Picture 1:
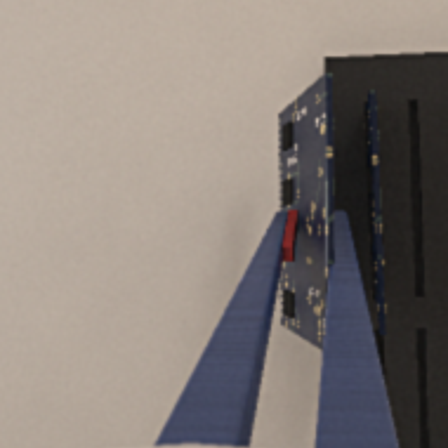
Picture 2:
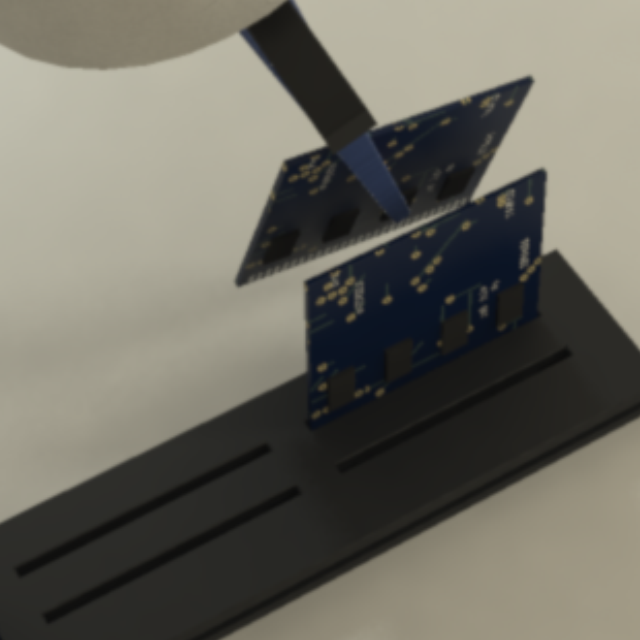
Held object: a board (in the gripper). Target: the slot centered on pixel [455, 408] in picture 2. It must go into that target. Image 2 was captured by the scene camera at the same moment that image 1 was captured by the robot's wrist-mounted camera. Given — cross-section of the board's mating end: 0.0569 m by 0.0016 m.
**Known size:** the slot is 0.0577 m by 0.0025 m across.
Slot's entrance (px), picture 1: (416, 200)
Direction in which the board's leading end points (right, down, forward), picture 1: [-0.27, 0.00, 0.96]
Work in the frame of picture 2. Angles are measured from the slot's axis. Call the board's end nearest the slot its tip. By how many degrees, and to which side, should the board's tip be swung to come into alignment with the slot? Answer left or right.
13 degrees, right
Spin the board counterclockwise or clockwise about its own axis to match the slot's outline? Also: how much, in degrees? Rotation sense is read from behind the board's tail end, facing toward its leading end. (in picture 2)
3 deg counterclockwise
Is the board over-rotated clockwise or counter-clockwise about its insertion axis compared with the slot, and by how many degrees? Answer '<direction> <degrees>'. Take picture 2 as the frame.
clockwise 3
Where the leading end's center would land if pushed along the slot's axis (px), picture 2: (354, 292)
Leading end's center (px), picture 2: (353, 241)
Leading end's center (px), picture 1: (282, 219)
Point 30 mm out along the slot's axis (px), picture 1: (425, 206)
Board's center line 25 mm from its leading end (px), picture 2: (379, 187)
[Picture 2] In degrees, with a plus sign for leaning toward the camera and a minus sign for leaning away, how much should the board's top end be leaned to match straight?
-11°
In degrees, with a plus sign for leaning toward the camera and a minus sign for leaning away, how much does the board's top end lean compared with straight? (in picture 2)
+11°
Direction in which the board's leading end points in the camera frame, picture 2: [-0.27, 0.51, 0.81]
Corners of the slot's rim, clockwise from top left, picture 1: (408, 101), (417, 100), (423, 296), (415, 297)
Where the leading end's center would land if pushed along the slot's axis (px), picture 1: (288, 214)
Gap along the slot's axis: 17.7 mm
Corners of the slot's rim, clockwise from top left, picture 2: (335, 463), (565, 346), (571, 354), (341, 472)
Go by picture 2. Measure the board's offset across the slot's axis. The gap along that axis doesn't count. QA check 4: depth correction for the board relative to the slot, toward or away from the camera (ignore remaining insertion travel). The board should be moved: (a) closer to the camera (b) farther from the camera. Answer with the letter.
a
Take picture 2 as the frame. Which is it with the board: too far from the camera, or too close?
Too far from the camera, 30.7 mm.
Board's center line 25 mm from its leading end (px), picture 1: (300, 216)
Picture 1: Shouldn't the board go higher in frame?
Yes
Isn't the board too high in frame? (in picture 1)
No
